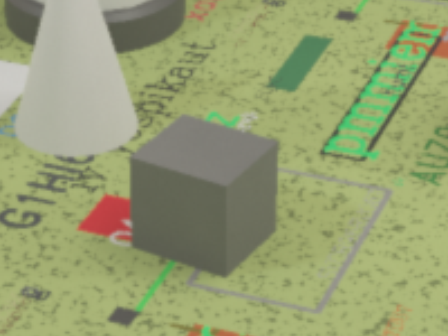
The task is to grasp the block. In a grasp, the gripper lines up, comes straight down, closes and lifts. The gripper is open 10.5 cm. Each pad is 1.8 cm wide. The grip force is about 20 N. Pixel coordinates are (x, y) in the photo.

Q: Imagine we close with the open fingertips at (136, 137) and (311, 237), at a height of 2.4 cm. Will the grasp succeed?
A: Yes
